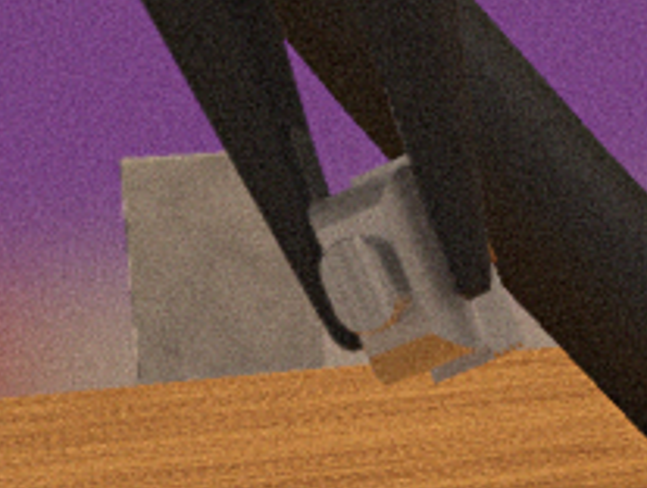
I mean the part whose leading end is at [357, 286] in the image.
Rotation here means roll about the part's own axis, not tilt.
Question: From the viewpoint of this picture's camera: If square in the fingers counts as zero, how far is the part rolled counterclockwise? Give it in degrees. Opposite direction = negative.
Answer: -1

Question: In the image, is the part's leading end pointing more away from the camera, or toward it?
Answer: Toward
